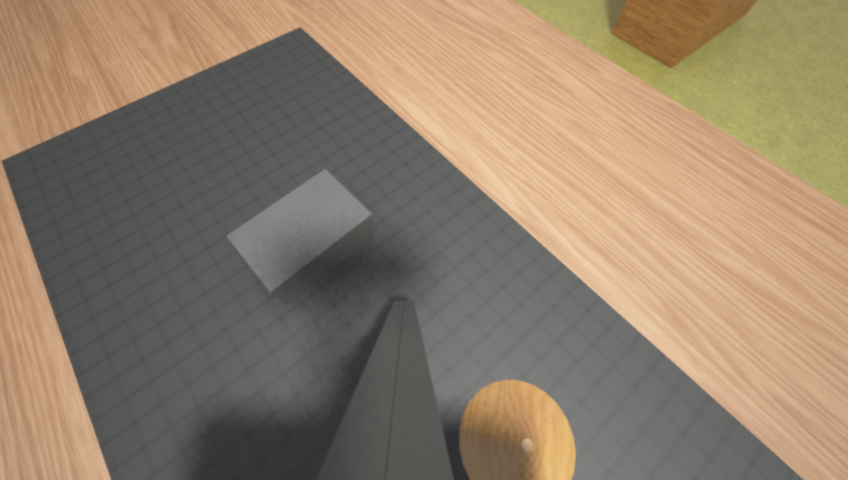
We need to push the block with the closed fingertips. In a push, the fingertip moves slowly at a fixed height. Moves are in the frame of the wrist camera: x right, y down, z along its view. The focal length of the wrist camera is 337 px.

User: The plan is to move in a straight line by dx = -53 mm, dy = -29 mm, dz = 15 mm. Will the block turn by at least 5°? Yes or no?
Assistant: Yes

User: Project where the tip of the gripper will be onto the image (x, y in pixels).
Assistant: (306, 252)

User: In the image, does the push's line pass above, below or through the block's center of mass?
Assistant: Below it
